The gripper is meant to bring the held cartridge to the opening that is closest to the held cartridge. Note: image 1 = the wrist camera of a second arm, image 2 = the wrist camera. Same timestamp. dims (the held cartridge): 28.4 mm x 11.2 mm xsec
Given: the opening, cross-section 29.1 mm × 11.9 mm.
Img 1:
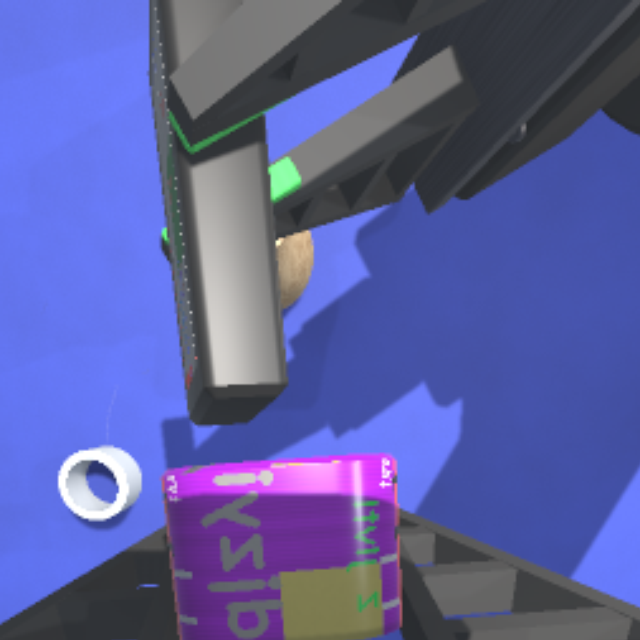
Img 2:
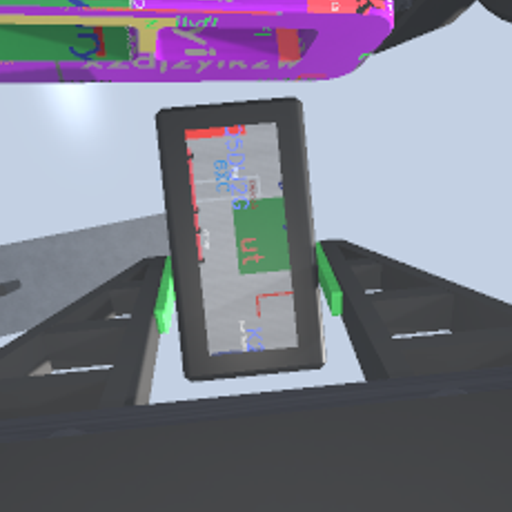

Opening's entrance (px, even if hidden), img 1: (291, 468)
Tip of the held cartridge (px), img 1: (233, 412)
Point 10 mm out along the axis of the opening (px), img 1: (286, 398)
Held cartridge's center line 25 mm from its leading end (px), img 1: (214, 229)
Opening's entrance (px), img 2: (236, 45)
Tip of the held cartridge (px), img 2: (229, 110)
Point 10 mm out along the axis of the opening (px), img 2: (242, 100)
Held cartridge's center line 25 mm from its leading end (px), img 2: (241, 236)
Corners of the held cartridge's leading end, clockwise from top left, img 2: (160, 108), (295, 96), (291, 112), (167, 123)
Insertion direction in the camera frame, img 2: [-0.12, -0.99, -0.05]
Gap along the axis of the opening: 8.6 mm
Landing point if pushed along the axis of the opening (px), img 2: (223, 66)
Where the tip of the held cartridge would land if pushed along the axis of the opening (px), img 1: (238, 472)
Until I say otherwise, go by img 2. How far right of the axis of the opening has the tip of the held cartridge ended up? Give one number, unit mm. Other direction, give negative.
-2.8
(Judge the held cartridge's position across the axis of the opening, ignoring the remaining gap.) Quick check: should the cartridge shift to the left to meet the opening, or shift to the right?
It should shift to the right.
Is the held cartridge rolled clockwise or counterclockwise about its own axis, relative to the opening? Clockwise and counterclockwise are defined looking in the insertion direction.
Counterclockwise
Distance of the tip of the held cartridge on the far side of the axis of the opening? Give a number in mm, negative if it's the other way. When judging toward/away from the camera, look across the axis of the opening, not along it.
7.6
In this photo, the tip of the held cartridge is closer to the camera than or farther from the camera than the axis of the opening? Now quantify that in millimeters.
7.6 mm farther
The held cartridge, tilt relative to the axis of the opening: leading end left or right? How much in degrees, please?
1 degree right
